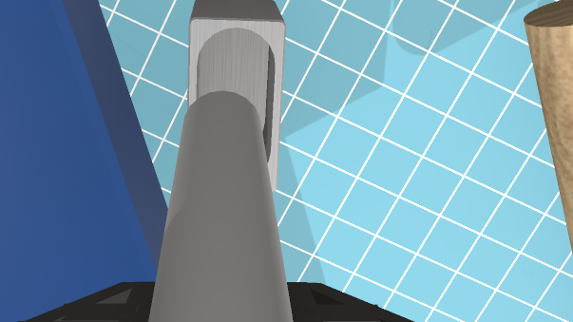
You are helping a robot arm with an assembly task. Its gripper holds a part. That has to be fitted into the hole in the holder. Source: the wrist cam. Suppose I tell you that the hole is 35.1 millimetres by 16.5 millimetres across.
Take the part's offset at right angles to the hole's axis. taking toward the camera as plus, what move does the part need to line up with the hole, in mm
+6.9 mm

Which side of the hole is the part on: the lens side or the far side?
the far side

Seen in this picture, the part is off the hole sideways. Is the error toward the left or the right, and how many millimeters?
Toward the left, 2.8 mm

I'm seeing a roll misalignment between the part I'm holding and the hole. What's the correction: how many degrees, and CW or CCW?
2° CW
